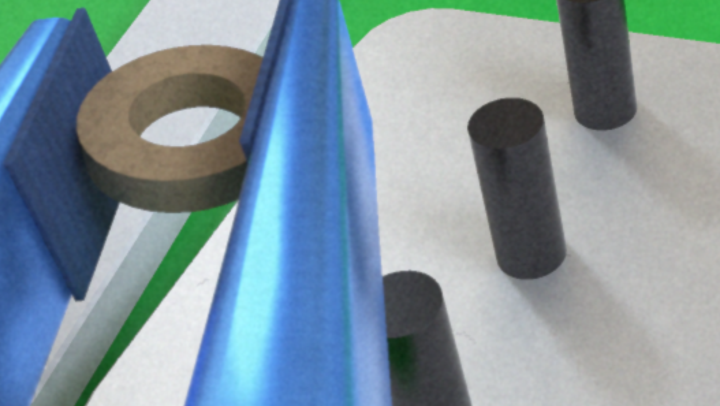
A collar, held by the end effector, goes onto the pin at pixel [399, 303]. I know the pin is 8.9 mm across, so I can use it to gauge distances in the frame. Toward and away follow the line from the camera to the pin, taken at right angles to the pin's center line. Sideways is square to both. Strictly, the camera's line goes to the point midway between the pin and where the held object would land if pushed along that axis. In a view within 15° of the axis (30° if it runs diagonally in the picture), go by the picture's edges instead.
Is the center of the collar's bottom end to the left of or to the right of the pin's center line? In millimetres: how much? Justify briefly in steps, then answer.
Lower end at (193, 143), pin at (399, 303)
Gap along the axis ≈ 23.4 mm
Pushed straight on, it lands at (261, 315)
Its miss has a component of 134.0 px to the left
Scale that way ≈ 10.23 px/mm
Offset = 134.0 / 10.23 = 13.1 mm
Answer: Left, 13.1 mm
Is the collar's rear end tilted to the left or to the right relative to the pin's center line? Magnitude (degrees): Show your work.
Lower end at (193, 143)
10 mm back along its center line: (177, 55)
If it were straight, that would be at (159, 56)
The difference has a component of 16.9 px to the right
At about 12.17 px/mm, that's 16.9 / 12.17 = 1.4 mm
Its rear end leans asin(1.4 / 10) = 8° that way, so its lower end points to the left
Answer: Right, 8°
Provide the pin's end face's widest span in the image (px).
90 px
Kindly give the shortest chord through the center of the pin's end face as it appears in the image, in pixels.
64 px
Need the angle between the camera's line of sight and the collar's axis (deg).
50°
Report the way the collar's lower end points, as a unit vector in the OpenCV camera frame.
[-0.04, 0.78, 0.62]
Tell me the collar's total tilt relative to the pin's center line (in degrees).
8°
